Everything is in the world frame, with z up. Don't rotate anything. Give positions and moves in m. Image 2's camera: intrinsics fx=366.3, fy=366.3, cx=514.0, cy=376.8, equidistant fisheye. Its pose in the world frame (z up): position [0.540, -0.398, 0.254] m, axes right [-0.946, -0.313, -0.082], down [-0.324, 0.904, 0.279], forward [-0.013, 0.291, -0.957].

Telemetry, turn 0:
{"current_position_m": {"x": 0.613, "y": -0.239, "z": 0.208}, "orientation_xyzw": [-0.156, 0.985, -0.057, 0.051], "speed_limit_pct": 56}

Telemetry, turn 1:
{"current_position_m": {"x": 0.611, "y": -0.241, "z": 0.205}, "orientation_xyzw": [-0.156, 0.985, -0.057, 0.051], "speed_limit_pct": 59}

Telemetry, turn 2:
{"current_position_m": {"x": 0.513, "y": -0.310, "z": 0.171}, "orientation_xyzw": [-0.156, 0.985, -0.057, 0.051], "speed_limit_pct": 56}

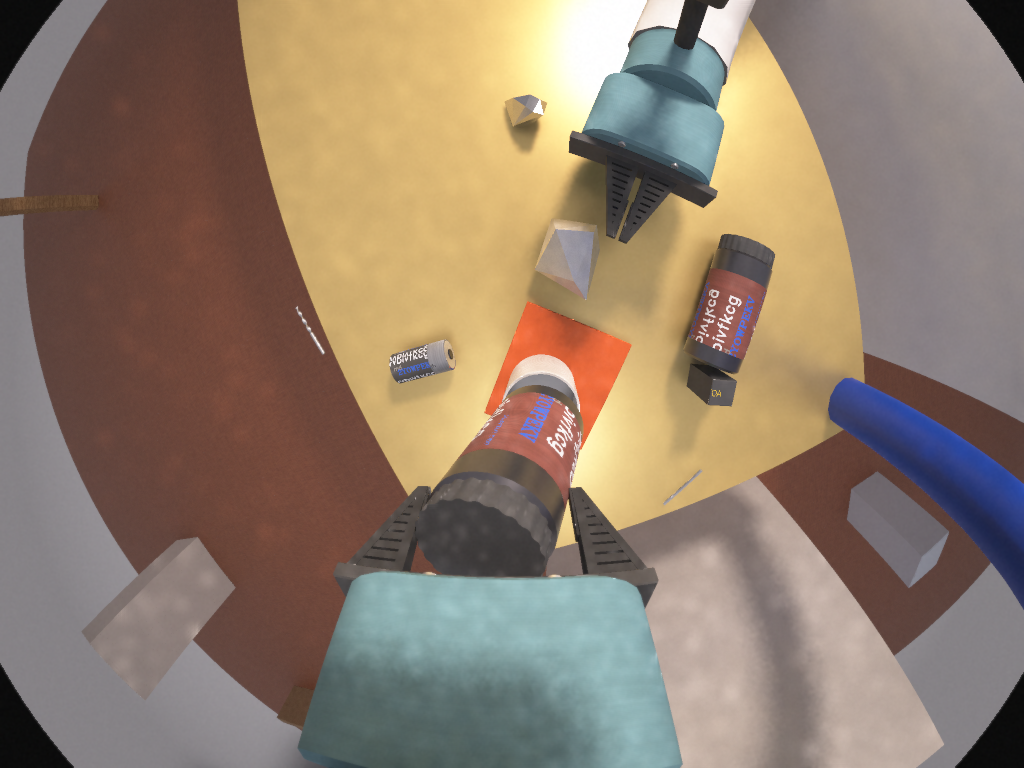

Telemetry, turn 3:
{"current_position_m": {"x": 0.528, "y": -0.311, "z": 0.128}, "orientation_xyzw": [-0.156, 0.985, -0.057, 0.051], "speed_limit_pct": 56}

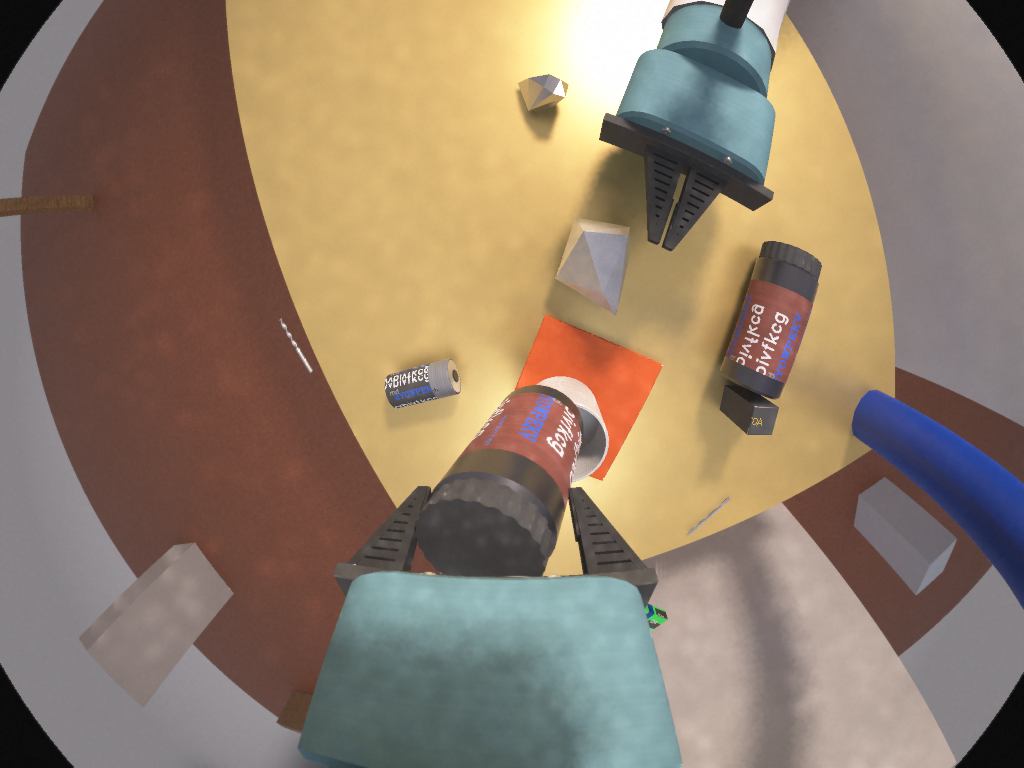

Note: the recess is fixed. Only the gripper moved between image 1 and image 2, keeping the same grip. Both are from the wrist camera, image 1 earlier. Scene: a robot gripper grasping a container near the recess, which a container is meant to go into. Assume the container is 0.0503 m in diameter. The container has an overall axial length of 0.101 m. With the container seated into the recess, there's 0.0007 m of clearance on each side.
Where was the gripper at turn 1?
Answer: {"x": 0.611, "y": -0.241, "z": 0.205}
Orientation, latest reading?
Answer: [-0.156, 0.985, -0.057, 0.051]
